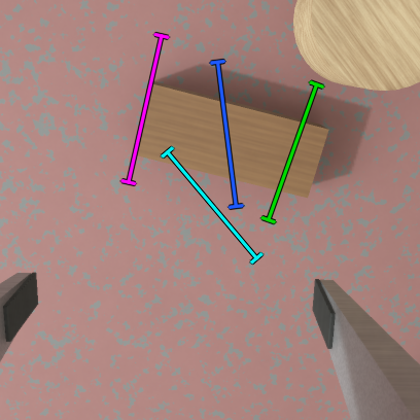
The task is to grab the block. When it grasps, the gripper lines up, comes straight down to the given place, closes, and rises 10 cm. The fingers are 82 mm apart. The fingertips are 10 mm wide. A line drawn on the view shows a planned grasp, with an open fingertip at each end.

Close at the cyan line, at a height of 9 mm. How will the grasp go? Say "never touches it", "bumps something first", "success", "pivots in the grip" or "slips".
bumps something first
